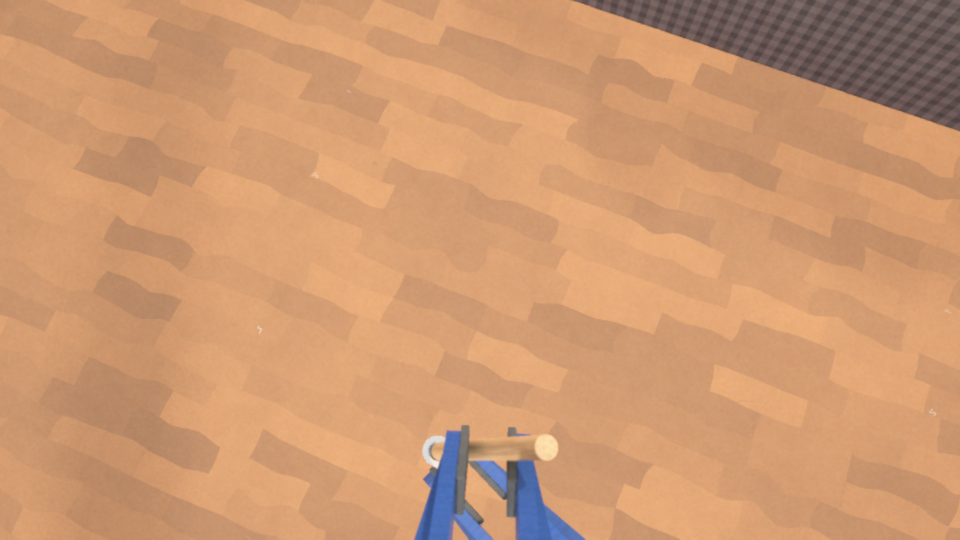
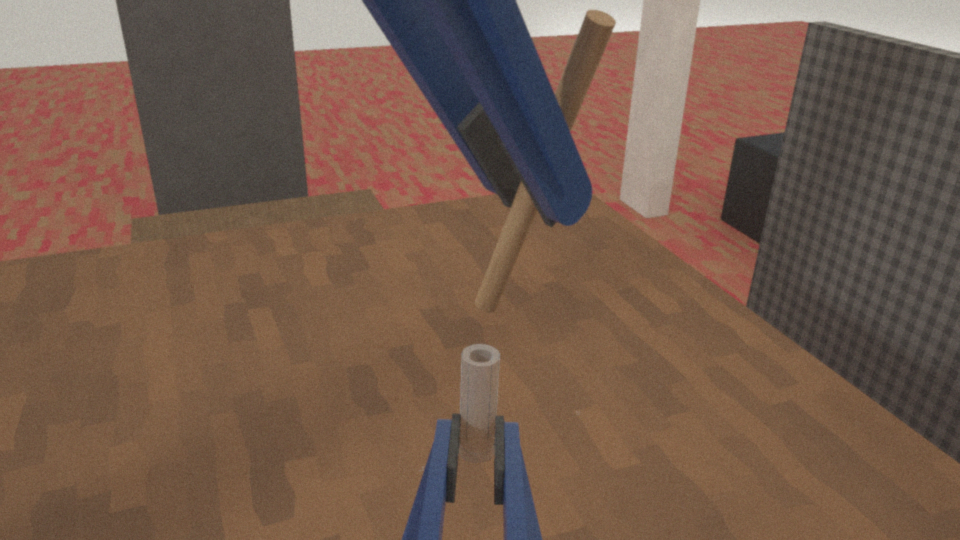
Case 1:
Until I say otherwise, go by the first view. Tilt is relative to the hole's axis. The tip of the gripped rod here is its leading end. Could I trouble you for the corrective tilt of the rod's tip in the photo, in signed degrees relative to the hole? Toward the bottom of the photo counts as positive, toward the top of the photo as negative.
+2.0°
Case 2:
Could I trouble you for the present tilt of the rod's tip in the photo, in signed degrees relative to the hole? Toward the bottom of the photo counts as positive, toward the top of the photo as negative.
-2.0°
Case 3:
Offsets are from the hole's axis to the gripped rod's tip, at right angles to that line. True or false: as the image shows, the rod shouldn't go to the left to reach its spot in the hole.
False
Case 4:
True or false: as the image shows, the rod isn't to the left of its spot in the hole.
True
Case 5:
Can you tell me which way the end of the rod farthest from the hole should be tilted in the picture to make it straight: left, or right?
Left
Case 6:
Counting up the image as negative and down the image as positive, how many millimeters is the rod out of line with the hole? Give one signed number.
+1 mm
